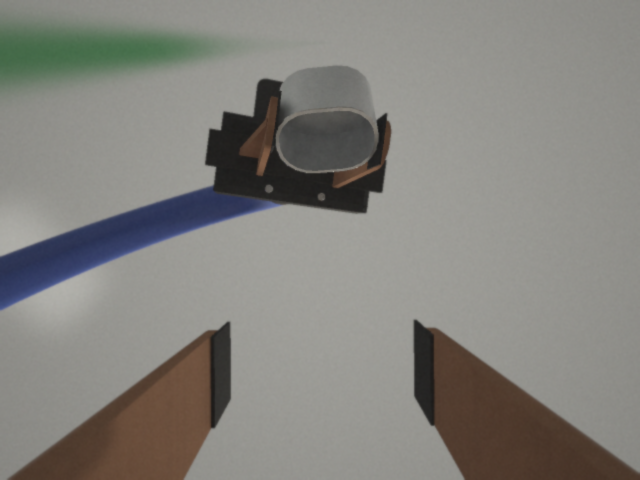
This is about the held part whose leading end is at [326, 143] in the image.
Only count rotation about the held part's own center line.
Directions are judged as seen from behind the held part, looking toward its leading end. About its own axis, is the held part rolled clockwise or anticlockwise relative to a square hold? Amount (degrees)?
Clockwise, 19.2°
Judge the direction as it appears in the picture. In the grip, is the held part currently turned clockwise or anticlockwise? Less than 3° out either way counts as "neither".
Anticlockwise
